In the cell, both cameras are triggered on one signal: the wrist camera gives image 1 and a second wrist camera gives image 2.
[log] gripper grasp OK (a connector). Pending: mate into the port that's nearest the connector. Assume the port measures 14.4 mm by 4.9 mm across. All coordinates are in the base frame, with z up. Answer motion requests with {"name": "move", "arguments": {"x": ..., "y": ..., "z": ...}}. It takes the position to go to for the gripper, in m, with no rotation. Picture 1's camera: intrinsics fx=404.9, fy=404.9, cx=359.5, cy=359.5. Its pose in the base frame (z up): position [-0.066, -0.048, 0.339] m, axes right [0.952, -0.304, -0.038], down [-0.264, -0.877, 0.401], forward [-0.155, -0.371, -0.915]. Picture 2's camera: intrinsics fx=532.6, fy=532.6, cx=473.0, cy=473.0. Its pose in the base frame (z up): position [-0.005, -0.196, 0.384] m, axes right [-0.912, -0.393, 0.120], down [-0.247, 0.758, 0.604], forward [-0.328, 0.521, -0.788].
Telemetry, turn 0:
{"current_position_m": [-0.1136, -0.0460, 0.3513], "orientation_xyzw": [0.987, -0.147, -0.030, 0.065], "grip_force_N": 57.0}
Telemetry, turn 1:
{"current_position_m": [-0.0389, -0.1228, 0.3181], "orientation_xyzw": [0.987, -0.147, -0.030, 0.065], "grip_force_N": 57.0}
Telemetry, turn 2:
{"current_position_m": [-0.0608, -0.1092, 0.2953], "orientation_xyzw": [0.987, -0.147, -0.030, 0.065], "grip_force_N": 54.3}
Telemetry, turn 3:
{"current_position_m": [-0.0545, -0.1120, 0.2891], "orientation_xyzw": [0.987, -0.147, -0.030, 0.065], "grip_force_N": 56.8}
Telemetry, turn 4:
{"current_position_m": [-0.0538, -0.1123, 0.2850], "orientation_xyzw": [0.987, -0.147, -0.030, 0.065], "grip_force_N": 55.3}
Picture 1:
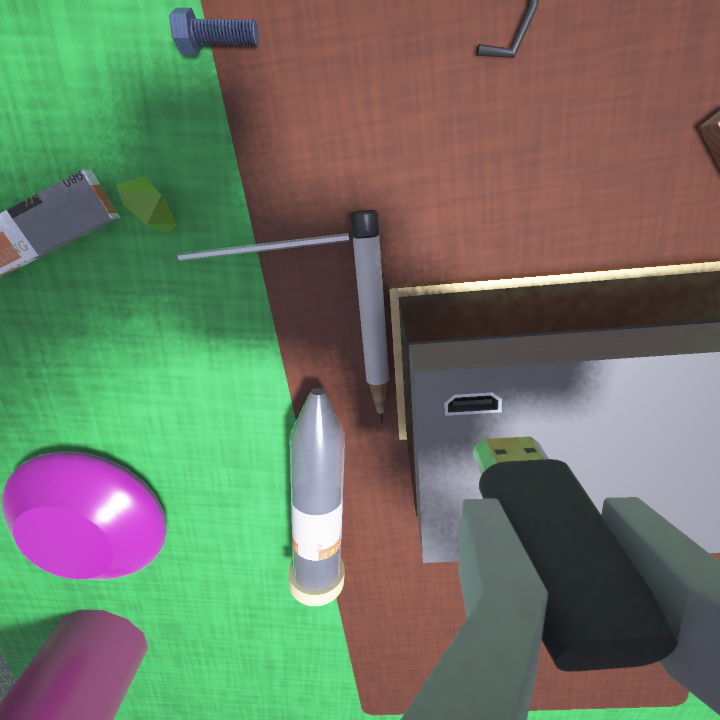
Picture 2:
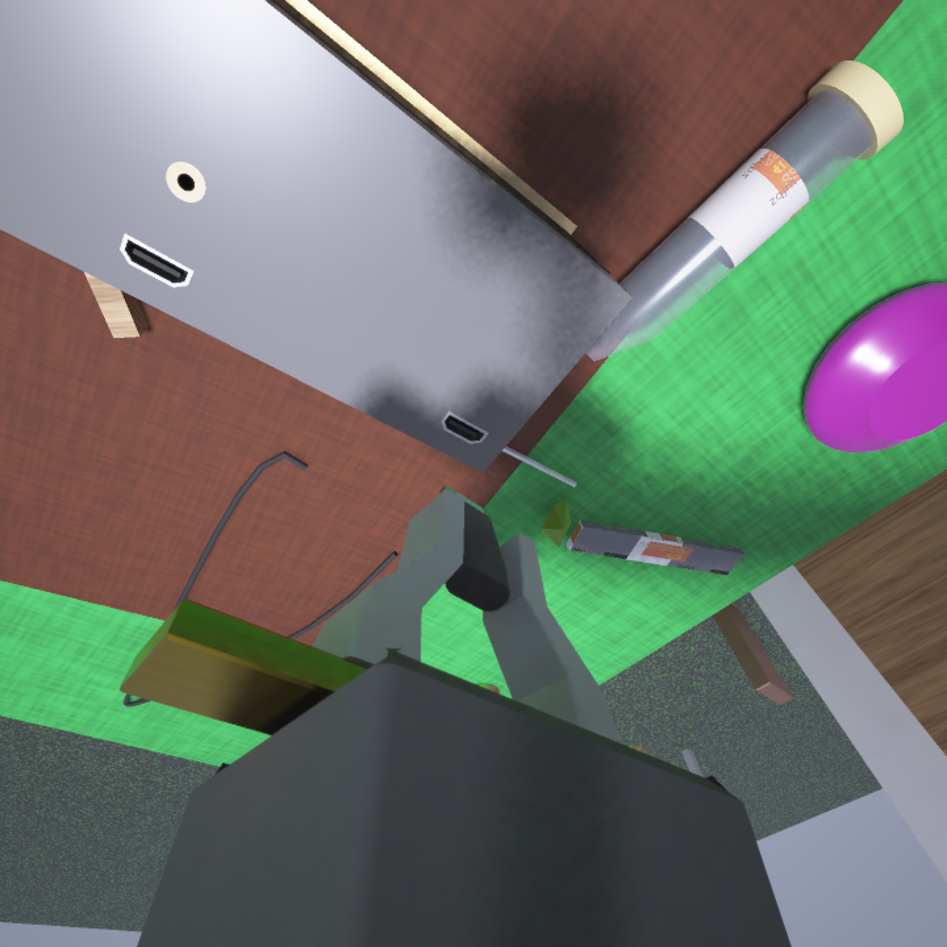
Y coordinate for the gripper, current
-0.1123
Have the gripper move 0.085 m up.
{"name": "move", "arguments": {"x": -0.0538, "y": -0.1123, "z": 0.3700}}
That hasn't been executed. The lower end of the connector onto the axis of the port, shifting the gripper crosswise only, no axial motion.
{"name": "move", "arguments": {"x": -0.0557, "y": -0.1191, "z": 0.2850}}
